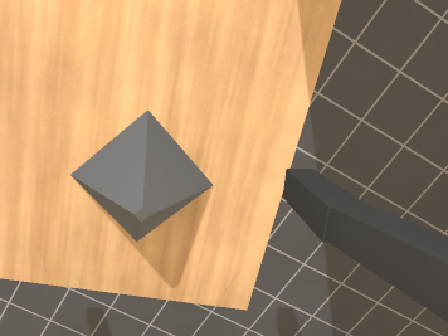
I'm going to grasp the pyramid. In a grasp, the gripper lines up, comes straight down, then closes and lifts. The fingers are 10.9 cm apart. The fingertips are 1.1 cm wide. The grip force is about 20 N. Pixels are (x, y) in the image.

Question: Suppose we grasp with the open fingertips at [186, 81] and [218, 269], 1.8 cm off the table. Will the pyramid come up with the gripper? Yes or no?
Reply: No
